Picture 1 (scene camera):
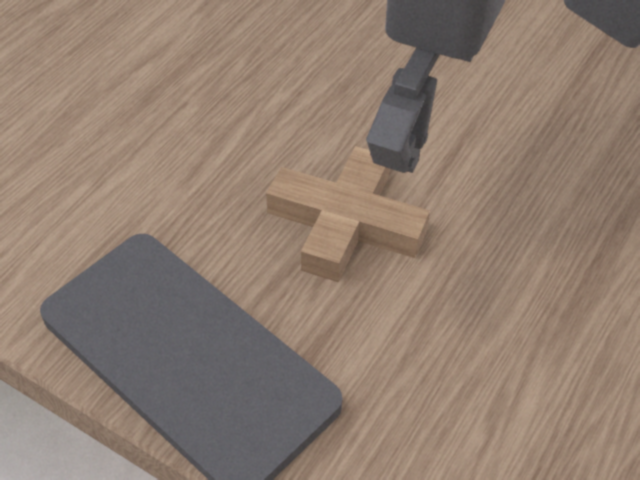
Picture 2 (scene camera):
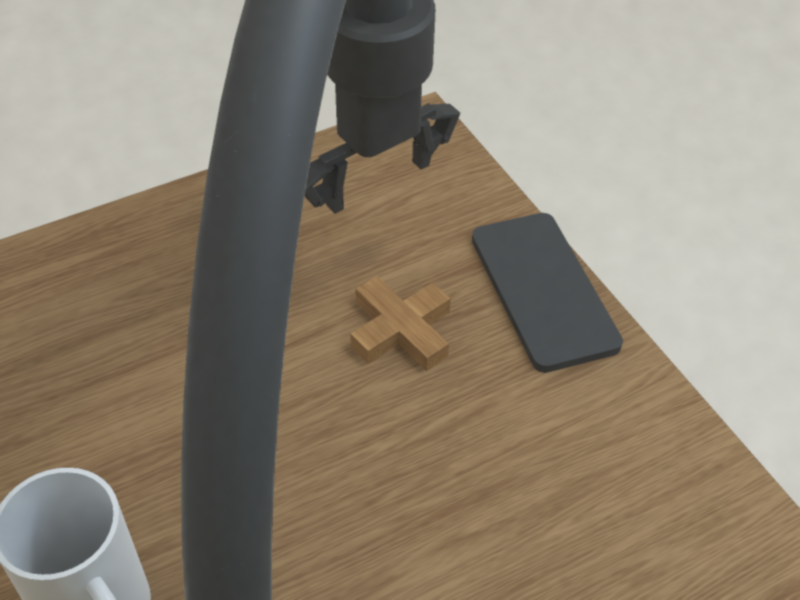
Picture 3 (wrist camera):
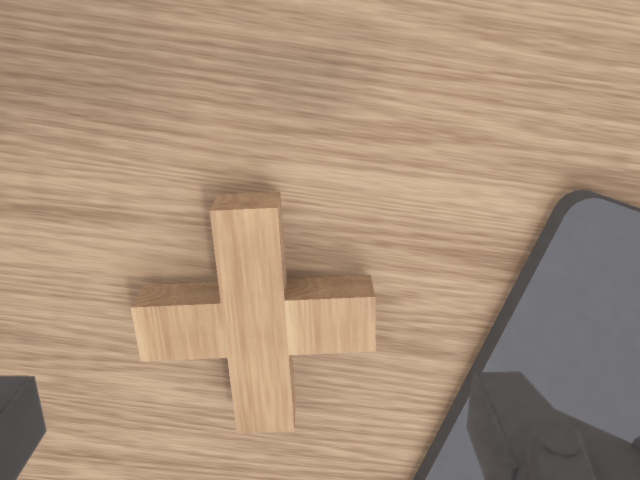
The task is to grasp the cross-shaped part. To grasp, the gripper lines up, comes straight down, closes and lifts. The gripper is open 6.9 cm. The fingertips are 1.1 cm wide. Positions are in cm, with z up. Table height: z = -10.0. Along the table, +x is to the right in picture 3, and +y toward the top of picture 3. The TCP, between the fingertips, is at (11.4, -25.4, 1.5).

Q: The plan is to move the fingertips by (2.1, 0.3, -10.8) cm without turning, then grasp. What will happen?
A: A finger hits the cross-shaped part on the way in.

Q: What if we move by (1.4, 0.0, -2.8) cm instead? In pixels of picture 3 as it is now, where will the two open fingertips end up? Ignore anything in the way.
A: (168, 316) and (503, 314)

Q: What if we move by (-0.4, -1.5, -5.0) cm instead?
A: (122, 325) and (399, 323)

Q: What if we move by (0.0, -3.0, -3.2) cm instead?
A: (123, 425) and (423, 423)
